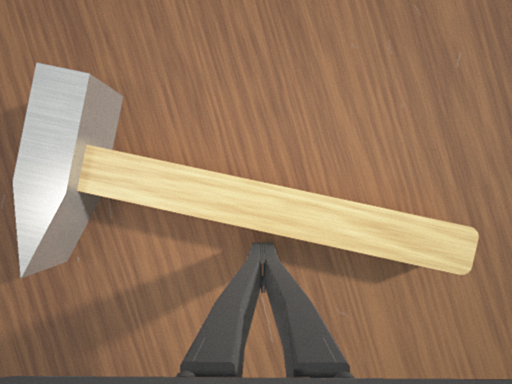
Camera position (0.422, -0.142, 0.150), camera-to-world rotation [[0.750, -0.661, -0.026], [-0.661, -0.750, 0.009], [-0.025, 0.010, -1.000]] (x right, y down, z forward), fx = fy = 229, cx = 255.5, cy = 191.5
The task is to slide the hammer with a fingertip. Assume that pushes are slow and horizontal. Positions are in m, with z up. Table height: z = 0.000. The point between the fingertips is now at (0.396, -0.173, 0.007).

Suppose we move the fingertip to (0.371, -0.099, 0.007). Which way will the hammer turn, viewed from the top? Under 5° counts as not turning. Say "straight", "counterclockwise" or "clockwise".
counterclockwise
